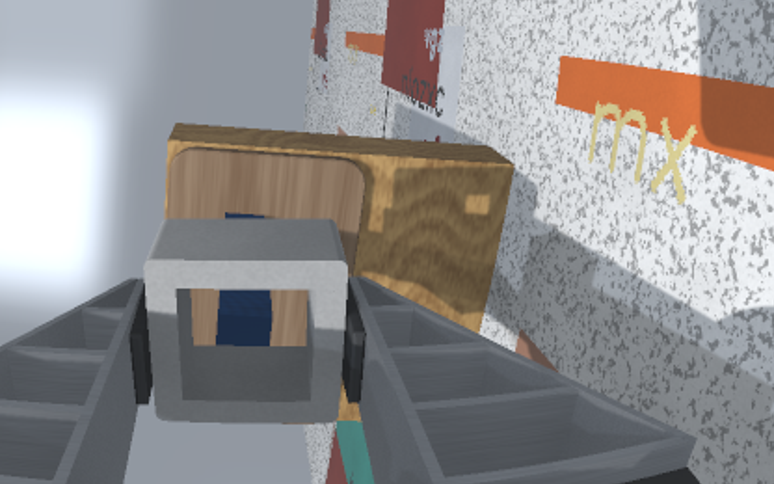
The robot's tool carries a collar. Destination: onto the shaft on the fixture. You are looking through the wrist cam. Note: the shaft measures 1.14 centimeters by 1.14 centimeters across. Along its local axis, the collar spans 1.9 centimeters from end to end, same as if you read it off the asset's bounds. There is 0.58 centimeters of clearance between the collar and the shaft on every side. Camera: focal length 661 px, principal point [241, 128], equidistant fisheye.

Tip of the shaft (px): [243, 339]
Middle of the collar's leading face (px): [249, 296]
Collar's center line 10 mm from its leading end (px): [247, 321]
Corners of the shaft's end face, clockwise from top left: [217, 313], [272, 317], [267, 362], [214, 359]
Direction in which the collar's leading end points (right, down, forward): [0.04, -0.23, 0.97]
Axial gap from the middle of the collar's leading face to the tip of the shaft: 5 mm
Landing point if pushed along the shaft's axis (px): [249, 286]

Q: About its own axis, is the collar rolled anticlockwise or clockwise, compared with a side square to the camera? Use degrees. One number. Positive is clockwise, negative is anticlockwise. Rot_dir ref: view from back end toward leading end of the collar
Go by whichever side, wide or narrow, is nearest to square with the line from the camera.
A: -3.3

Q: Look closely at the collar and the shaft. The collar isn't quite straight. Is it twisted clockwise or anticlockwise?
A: anticlockwise

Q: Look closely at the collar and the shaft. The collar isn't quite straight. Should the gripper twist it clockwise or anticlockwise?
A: clockwise

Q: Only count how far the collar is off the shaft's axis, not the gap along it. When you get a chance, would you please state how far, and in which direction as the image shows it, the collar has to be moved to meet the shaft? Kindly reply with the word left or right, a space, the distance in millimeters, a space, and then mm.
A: left 1 mm

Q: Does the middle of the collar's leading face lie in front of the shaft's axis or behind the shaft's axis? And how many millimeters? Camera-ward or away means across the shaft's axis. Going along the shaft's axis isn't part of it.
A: 13 mm in front

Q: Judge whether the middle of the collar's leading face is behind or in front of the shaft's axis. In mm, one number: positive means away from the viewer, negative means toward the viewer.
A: -13

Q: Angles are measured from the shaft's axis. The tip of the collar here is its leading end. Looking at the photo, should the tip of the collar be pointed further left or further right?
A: It should be pointed further left.

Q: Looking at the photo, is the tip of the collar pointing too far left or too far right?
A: It's pointing too far right.
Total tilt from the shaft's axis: 1.9°
